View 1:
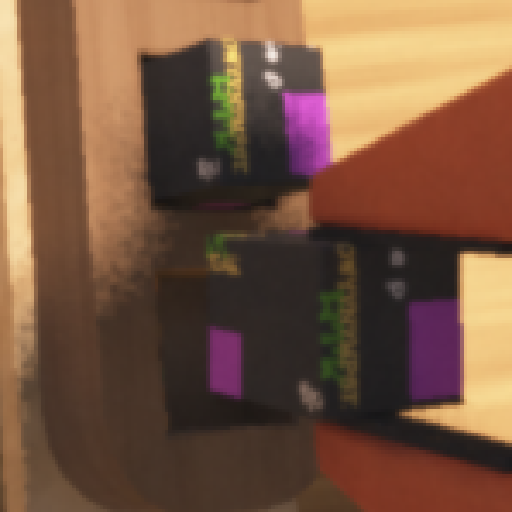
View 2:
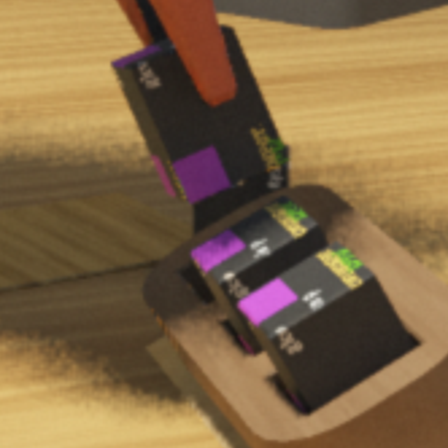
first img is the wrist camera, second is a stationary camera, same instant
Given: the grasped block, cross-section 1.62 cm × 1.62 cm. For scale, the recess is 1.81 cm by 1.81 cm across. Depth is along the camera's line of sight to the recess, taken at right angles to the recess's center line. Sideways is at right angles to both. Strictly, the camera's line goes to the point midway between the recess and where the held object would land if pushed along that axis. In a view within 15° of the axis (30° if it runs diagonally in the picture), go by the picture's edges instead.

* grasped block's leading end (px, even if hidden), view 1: (272, 306)
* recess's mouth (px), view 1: (228, 349)
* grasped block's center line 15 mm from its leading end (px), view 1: (352, 320)
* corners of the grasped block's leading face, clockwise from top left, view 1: (208, 238), (331, 231), (334, 371), (211, 384)
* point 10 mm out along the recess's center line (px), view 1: (282, 344)
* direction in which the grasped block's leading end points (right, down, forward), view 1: [-0.41, 0.00, 0.91]
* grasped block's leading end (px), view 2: (229, 178)
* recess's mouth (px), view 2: (243, 256)
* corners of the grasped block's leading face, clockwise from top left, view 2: (171, 194), (263, 154), (288, 162), (193, 204)
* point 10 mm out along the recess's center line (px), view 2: (212, 203)
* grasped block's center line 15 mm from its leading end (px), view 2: (189, 88)
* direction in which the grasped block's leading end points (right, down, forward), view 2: [0.33, 0.90, 0.28]
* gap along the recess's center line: 13.5 mm
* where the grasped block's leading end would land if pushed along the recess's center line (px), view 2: (271, 250)
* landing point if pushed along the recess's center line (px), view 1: (199, 315)
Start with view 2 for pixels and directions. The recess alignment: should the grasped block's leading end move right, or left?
left
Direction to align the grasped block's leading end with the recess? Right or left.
left
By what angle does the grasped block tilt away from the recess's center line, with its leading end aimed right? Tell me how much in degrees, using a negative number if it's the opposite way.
-6.4
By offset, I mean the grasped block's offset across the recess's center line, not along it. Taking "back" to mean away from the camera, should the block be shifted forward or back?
back
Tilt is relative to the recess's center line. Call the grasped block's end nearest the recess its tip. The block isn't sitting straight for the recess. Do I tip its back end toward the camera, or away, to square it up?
Toward
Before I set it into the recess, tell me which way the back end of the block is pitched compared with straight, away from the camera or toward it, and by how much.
Away from the camera by 9.9°
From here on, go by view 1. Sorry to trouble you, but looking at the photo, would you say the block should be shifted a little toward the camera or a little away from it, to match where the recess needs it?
away
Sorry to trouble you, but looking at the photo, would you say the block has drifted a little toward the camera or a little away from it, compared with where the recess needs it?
toward
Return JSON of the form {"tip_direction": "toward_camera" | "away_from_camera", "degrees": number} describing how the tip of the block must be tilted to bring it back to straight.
{"tip_direction": "toward_camera", "degrees": 7.8}
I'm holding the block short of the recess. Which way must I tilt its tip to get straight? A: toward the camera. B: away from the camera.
A
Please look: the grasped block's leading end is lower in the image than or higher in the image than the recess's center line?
higher
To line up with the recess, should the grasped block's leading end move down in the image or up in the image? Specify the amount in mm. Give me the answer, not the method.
4.2 mm down
